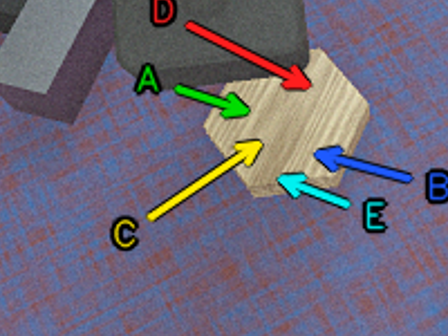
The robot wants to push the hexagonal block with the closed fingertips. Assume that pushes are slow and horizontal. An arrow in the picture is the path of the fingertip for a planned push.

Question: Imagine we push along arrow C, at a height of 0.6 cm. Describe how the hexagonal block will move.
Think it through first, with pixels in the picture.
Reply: The push goes from [150, 217] to [257, 144].
In the picture, it goes mostly right.
The center of mass is at [288, 121].
The push's line passes through the center of mass.
Pushing right, through the center of mass, slides it with almost no turn.
Answer: It slides along with almost no turn.
